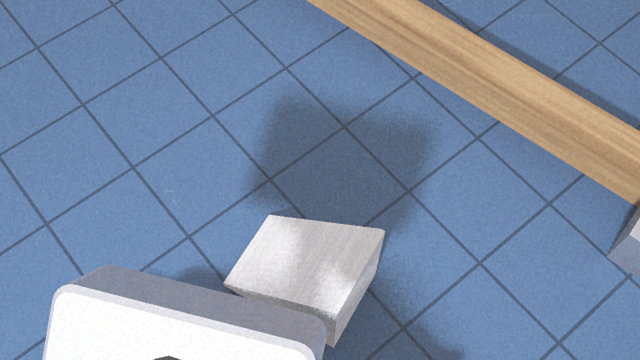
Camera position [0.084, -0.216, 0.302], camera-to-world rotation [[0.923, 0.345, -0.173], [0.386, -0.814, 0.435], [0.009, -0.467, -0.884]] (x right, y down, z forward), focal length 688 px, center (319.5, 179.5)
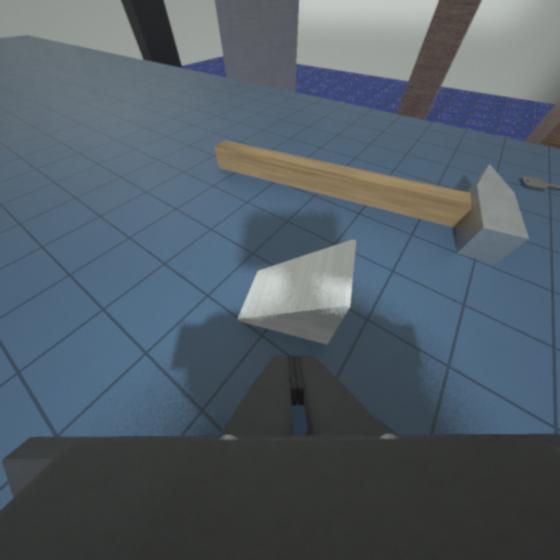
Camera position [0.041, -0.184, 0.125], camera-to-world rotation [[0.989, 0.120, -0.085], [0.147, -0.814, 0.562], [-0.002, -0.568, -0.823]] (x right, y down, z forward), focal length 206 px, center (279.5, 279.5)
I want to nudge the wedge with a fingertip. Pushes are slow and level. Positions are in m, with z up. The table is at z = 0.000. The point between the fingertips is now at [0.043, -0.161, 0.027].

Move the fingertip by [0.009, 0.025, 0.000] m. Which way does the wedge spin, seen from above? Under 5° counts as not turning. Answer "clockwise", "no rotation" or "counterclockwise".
counterclockwise

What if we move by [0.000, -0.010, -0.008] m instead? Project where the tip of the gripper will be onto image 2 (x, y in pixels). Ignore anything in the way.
[290, 388]
